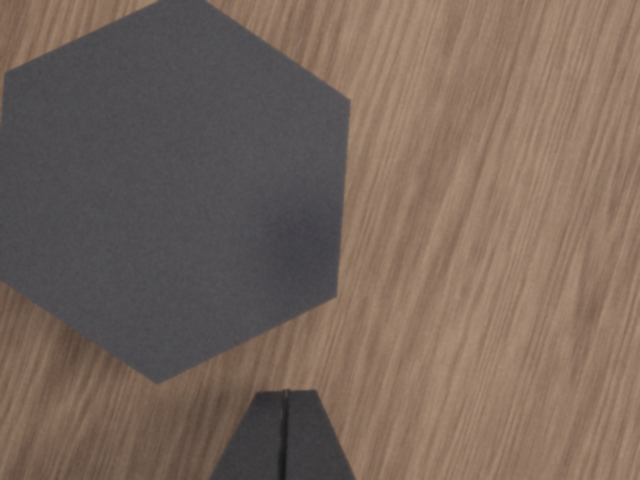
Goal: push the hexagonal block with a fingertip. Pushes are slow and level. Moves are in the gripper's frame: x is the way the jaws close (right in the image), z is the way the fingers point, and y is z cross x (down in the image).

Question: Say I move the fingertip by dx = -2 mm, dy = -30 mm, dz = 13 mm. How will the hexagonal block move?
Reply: It slides, and turns counterclockwise by about 10° (seen from above).

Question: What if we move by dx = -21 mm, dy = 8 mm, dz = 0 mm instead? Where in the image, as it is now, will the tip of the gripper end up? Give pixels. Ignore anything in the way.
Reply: [204, 434]

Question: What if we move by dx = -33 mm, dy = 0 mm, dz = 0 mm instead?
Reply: [146, 409]
